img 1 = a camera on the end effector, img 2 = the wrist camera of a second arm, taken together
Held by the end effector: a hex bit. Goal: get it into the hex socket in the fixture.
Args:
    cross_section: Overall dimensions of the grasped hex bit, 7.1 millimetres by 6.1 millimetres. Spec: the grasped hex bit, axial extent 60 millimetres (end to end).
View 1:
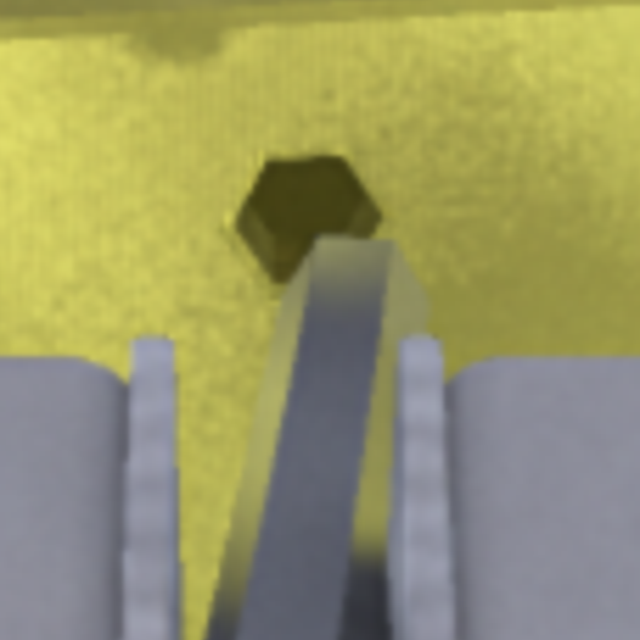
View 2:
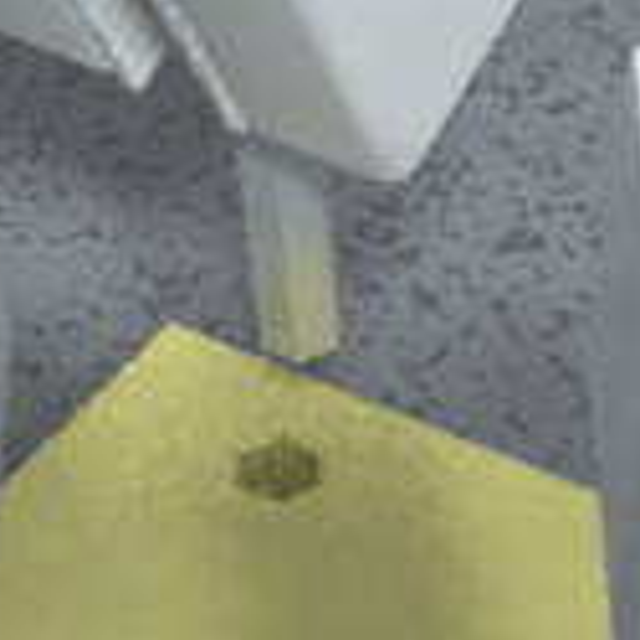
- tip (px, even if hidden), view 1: (356, 295)
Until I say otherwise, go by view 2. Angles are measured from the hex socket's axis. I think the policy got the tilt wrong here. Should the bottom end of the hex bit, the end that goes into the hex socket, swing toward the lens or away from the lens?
away
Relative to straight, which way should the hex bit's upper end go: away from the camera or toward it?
Its upper end should go toward the camera.
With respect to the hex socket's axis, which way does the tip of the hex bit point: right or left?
right
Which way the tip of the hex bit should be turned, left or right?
It should be turned to the left.
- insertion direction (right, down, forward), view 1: [0.00, -0.42, 0.91]
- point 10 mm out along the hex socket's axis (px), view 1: (312, 289)
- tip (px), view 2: (302, 339)
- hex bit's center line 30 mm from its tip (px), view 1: (312, 559)
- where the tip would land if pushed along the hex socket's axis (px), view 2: (304, 466)
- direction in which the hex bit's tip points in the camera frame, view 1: [0.09, -0.43, 0.90]
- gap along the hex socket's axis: 13.8 mm
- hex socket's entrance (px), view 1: (308, 224)
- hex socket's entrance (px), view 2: (278, 464)
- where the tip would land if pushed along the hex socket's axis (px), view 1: (347, 205)
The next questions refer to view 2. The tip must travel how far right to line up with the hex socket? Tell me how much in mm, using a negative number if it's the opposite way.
-2.2
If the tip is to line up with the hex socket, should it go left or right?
left
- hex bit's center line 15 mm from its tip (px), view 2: (284, 184)
